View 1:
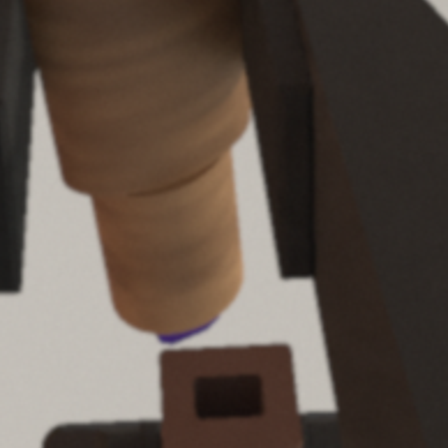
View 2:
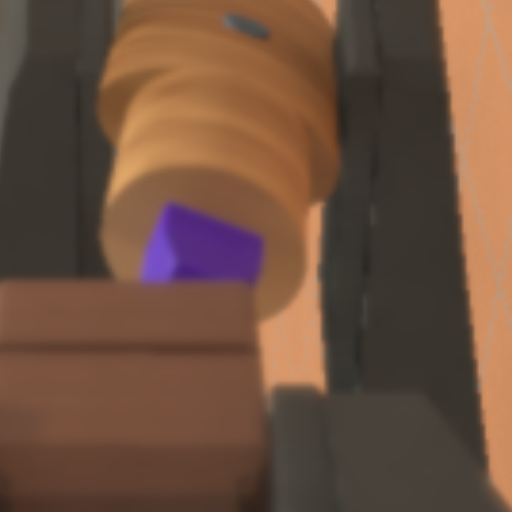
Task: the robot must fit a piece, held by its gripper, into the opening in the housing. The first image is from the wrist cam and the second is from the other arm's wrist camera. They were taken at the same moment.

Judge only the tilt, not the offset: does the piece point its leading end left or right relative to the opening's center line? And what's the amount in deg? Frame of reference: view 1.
Right, 4°

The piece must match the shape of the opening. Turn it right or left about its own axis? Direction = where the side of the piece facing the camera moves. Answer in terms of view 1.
Left

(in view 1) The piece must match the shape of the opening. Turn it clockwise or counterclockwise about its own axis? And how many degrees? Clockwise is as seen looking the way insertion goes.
Clockwise, 21°

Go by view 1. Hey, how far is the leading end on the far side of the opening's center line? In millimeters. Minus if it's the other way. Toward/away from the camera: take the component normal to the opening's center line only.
0

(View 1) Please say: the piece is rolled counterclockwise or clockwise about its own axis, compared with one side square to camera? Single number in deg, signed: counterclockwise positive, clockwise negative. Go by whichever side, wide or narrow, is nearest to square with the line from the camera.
+16

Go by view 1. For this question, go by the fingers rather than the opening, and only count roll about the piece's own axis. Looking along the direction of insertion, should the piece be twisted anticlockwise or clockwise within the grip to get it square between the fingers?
clockwise

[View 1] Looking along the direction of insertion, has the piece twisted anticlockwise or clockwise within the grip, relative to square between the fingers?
anticlockwise
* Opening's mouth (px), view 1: (228, 396)
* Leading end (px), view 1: (184, 327)
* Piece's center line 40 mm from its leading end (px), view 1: (145, 70)
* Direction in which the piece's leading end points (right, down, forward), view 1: [0.10, 0.69, 0.72]
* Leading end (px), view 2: (199, 293)
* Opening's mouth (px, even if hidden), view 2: (123, 381)
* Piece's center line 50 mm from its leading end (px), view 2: (227, 63)
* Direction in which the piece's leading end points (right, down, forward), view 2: [-0.06, 0.37, -0.93]
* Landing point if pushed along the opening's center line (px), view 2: (204, 380)
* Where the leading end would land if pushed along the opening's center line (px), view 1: (186, 397)

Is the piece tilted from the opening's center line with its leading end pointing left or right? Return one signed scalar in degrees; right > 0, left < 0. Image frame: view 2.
-4
